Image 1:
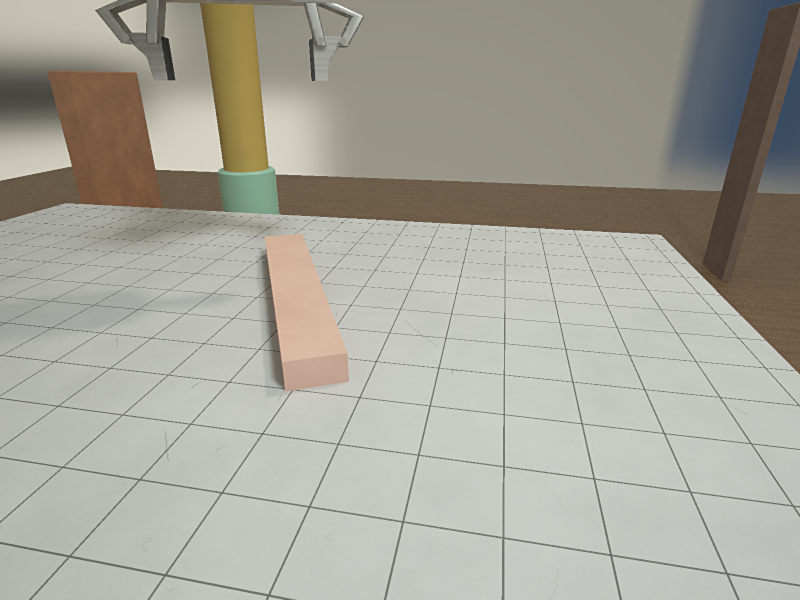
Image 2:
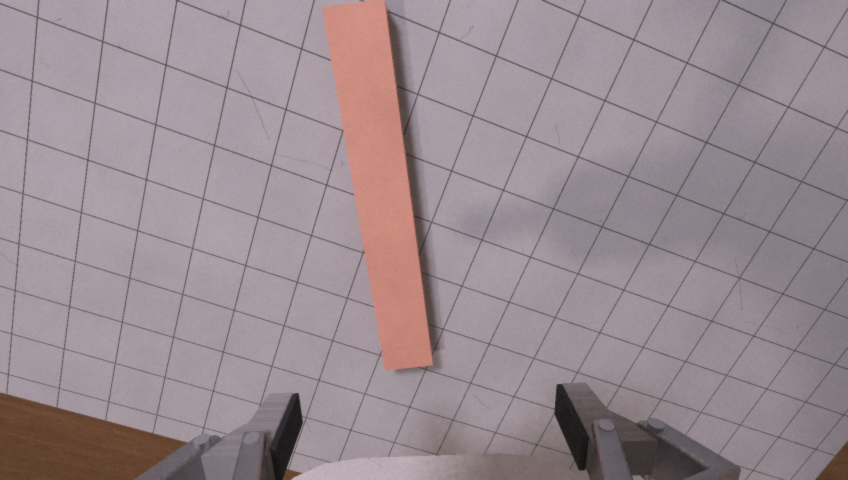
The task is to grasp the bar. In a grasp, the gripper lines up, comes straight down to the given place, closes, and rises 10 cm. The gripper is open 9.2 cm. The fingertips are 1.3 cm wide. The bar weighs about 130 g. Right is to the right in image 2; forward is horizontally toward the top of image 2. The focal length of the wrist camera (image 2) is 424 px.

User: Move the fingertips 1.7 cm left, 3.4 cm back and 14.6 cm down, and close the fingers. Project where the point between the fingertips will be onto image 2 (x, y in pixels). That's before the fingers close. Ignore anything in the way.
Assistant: [399, 304]

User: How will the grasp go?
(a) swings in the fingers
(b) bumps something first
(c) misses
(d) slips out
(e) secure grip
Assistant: e
